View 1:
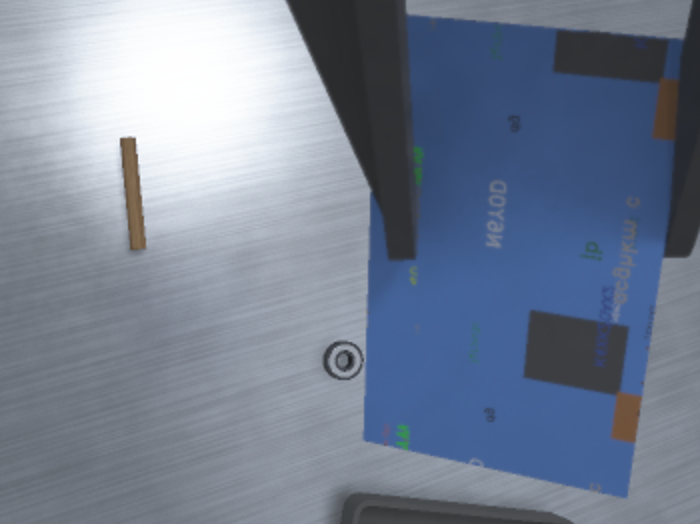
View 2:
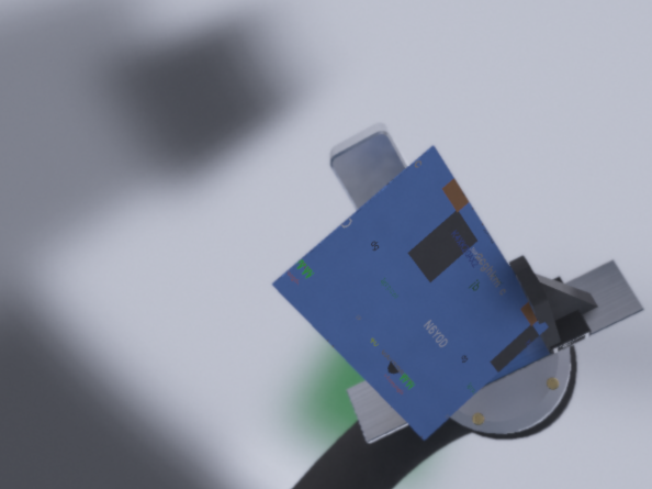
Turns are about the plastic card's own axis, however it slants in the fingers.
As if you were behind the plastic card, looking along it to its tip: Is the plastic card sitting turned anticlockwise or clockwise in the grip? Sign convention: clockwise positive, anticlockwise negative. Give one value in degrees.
17
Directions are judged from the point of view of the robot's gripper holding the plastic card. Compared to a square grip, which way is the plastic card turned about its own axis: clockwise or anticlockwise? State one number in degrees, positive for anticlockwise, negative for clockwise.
-17
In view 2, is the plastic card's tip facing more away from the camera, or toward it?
toward
